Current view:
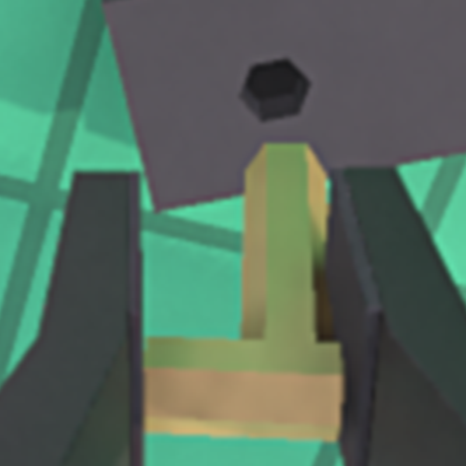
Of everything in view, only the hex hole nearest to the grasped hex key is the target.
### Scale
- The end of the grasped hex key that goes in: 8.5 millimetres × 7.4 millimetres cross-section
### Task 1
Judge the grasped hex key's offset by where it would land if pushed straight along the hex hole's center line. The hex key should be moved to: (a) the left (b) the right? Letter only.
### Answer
b
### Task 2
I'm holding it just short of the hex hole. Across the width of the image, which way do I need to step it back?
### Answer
To the right.
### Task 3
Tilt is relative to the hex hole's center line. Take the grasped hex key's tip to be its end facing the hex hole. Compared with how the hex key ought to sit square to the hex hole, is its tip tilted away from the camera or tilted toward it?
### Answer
Toward it
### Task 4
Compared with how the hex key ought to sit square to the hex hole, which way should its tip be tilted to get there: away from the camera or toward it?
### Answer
Away from the camera
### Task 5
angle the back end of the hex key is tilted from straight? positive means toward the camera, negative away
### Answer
-4°
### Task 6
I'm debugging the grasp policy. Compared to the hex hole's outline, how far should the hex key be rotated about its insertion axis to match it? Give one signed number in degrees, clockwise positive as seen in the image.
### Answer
-12°
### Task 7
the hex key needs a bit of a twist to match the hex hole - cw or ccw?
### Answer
ccw
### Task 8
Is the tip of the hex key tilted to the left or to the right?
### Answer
The tip is tilted to the right.
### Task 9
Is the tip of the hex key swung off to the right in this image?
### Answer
Yes.
